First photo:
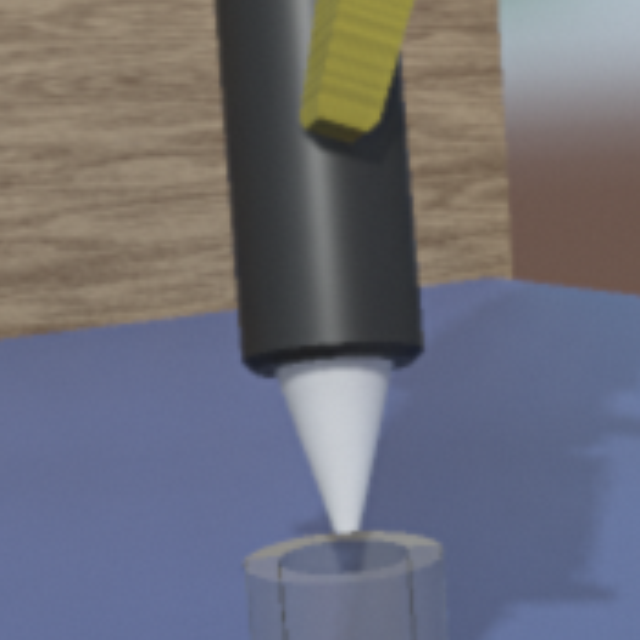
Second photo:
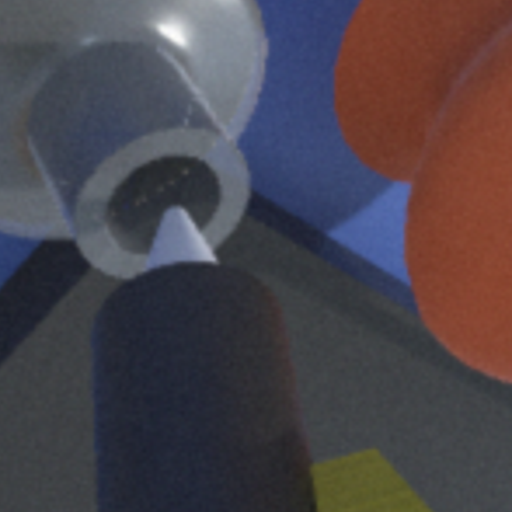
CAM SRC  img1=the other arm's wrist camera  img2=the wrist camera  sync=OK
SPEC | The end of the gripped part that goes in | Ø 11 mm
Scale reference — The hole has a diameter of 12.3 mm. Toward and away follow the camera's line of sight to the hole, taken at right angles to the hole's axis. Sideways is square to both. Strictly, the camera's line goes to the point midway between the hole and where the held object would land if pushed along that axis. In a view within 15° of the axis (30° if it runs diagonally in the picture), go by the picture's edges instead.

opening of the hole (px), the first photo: [343, 556]
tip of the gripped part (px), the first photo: [347, 532]
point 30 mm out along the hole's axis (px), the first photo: [319, 233]
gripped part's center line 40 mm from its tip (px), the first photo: [313, 108]
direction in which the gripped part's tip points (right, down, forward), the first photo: [0.08, 1.00, -0.04]
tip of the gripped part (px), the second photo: [174, 215]
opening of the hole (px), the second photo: [163, 206]
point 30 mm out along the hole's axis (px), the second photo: [290, 419]
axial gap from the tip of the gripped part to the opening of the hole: 2.3 mm
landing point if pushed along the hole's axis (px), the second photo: [166, 201]
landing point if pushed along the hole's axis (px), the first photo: [348, 556]

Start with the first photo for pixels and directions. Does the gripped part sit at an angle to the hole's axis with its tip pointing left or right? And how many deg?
0°

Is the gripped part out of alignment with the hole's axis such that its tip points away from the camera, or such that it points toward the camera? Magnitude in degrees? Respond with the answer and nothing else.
toward, 17°
